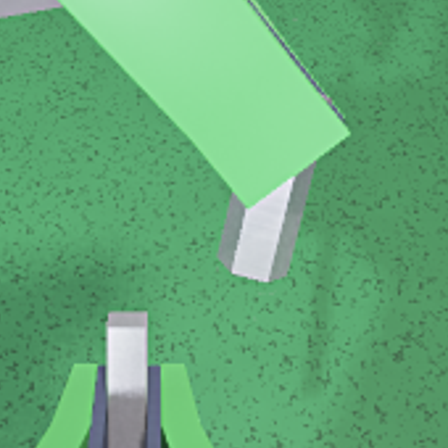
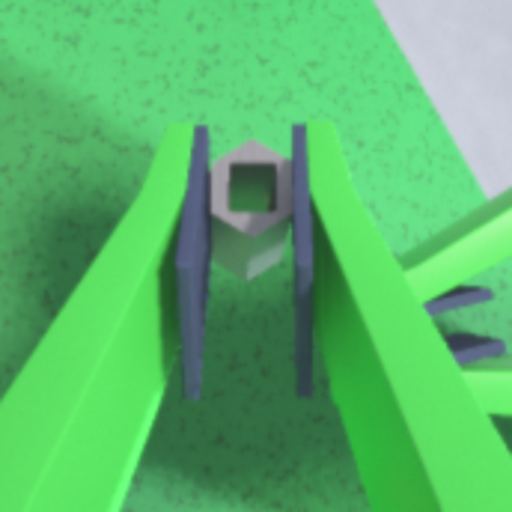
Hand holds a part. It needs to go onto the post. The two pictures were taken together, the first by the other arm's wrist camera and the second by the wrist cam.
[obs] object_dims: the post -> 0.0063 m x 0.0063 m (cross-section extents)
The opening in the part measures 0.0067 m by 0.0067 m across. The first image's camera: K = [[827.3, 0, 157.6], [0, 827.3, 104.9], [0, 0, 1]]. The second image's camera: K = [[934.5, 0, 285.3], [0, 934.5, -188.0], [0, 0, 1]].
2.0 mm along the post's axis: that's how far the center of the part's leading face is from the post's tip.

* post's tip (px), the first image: [127, 319]
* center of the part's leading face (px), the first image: [251, 267]
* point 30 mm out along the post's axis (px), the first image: [126, 133]
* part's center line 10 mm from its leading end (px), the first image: [263, 216]
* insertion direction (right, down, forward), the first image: [0.00, 0.99, 0.12]
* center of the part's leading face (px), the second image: [246, 239]
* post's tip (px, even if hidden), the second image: [391, 358]
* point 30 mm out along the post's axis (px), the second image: [419, 389]
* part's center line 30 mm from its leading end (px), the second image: [251, 193]
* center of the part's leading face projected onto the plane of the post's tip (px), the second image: [246, 238]
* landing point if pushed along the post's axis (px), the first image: [251, 278]
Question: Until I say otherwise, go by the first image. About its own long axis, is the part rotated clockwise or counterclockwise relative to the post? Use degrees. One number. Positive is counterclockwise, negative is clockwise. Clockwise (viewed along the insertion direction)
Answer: -10
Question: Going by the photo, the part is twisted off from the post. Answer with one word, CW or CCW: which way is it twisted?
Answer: CW
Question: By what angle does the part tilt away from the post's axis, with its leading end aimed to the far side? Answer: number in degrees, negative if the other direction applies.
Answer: 5
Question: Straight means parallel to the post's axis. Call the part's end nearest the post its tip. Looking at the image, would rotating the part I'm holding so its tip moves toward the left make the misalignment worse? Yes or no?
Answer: Yes
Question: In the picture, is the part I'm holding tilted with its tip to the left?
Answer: Yes
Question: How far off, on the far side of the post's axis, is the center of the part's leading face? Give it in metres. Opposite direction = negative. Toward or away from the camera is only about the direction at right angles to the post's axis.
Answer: 0.0210
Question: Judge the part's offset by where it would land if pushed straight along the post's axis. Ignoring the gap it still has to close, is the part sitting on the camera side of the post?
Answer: No
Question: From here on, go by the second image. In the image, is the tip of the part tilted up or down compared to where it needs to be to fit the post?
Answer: down
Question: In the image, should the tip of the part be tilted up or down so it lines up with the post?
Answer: up
